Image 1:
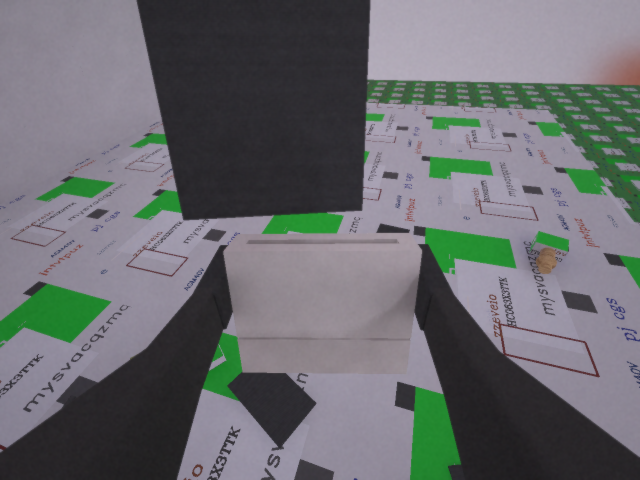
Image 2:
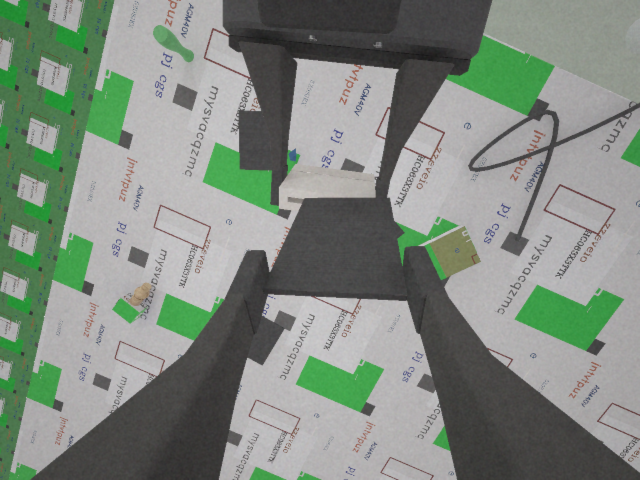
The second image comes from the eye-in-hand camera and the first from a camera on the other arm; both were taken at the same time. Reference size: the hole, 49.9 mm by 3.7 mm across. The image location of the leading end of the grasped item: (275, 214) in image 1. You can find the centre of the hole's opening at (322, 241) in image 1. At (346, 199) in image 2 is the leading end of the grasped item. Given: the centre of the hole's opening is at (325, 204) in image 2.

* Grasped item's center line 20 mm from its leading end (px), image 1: (269, 138)
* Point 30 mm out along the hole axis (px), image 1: (320, 146)
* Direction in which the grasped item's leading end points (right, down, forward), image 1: [0.02, 0.92, 0.38]
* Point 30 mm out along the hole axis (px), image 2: (319, 227)
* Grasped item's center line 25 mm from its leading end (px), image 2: (343, 219)
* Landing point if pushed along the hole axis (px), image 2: (347, 191)
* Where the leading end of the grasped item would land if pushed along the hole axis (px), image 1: (279, 256)
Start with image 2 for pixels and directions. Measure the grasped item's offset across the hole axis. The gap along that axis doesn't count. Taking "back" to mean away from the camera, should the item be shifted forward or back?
back
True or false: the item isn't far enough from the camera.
True
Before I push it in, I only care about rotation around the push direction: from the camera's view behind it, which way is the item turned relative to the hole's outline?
Counterclockwise
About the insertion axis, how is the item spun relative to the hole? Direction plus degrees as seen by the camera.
CCW 9°
